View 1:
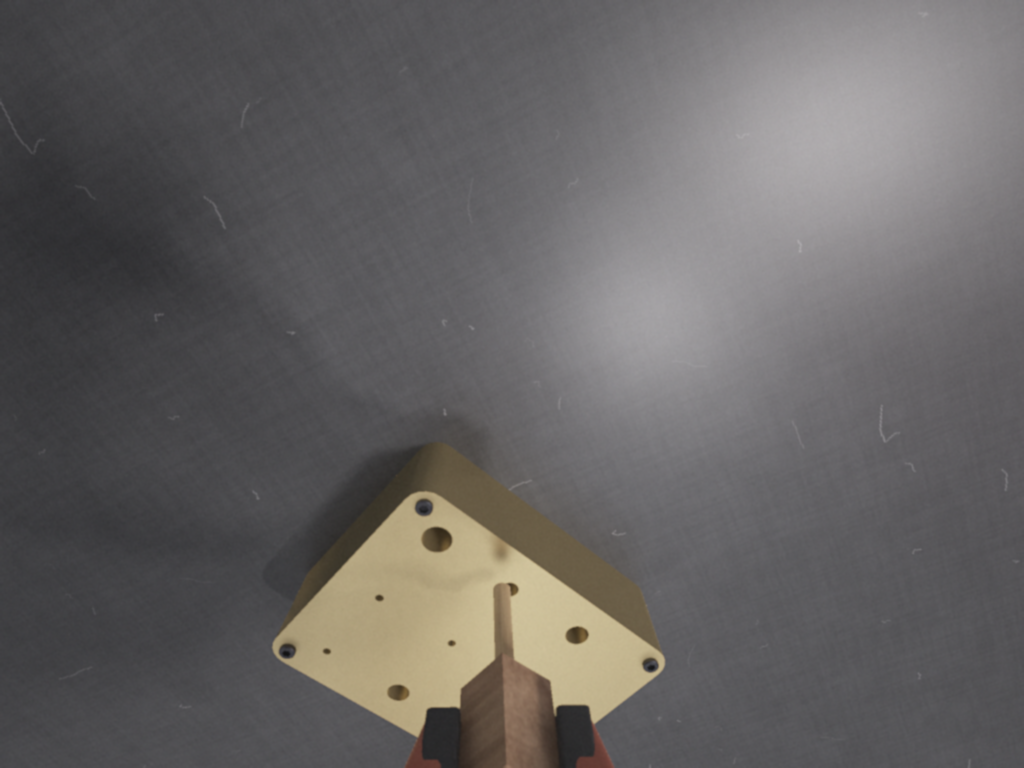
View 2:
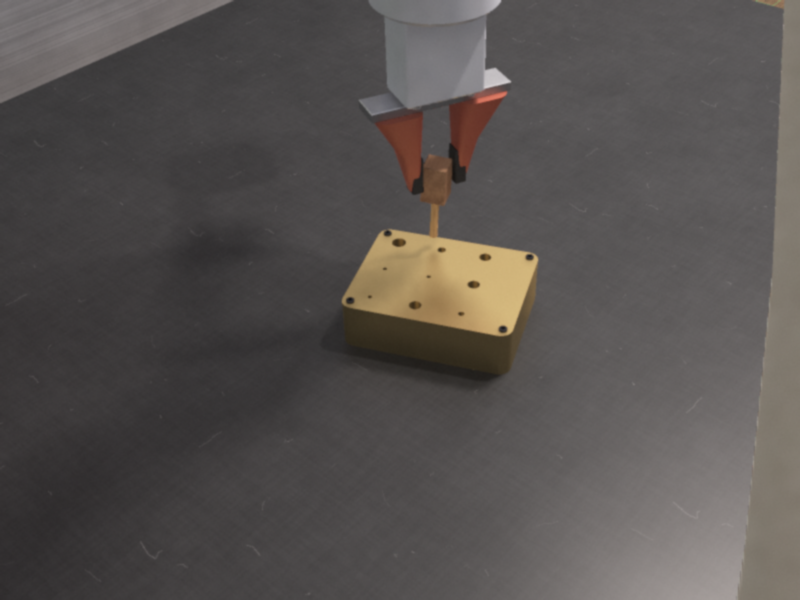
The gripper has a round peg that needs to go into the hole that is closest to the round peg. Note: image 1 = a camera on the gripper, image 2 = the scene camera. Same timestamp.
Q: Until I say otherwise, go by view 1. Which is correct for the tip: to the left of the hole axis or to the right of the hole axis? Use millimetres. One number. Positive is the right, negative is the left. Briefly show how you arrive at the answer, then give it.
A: Tip at (501, 587), hole at (509, 589)
Gap along the axis ≈ 6.8 mm
Pushed straight in, it lands at (501, 571)
Its miss has a component of 8.2 px to the left
Scale that way ≈ 3.29 px/mm
Offset = 8.2 / 3.29 = 2.5 mm
Answer: -2.5
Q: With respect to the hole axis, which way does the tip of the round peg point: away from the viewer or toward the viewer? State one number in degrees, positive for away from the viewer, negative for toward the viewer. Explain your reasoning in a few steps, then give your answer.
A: If it were straight, the round peg would be seen about 42° from end-on
It's seen about 45° from end-on
Its tail end leans 45 - 42 = 3° away from the viewer, so its tip points toward the viewer
Answer: -3
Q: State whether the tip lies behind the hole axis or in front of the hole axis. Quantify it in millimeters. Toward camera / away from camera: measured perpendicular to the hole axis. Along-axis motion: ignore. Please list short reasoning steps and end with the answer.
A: View 1: tip at (501, 587), hole at (509, 589)
View 2: tip at (433, 236), hole at (441, 249)
Let g be the gap along the axis, d the offset away from view 1's camera, and s the offset to the right in view 1
s ≈ -2.5 mm
In view 1 it looks -0.6 mm out along the axis: 0.67 g + 0.74 d + 0.01 s = -0.6
In view 2 it looks 8.6 mm out along the axis: 0.8 g - 0.54 d + 0.25 s = 8.6
Solving: g = 6.8 mm, d = -7.0 mm
Answer: in front, 7.0 mm
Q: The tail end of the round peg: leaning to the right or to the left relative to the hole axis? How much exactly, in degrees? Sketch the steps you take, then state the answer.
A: Tip at (501, 587)
30 mm back along its center line: (505, 681)
If it were straight, that would be at (501, 677)
The difference has a component of 4.2 px to the right
At about 4.2 px/mm, that's 4.2 / 4.2 = 1.0 mm
Its tail end leans asin(1.0 / 30) = 2° that way, so its tip points to the left
Answer: right, 2°
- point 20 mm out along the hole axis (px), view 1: (510, 642)
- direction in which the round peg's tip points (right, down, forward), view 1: [-0.05, -0.40, 0.91]
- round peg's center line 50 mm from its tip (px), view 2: (436, 170)
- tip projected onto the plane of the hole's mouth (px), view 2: (433, 245)
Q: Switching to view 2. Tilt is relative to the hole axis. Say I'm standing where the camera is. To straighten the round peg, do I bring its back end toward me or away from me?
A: Away
